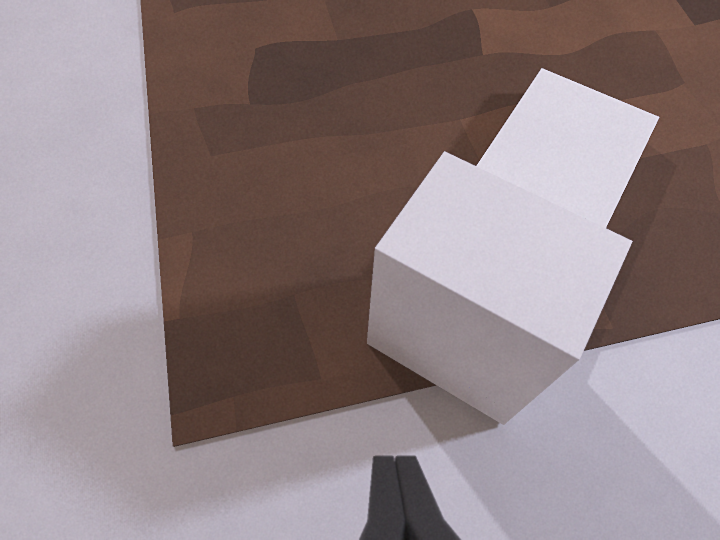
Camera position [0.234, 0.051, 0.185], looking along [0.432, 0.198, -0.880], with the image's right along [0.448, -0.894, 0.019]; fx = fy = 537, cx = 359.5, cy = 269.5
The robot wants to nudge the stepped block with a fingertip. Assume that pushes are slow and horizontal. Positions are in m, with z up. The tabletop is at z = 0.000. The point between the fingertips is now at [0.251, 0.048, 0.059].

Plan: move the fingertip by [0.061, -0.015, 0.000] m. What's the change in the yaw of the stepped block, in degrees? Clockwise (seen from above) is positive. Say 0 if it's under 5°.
-8

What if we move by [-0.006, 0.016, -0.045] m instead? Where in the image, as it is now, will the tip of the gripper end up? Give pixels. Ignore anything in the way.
[324, 500]

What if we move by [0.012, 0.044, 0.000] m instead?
[249, 356]

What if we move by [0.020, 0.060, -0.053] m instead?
[247, 366]

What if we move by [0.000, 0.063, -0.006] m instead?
[165, 372]

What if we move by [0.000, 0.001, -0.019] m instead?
[385, 498]
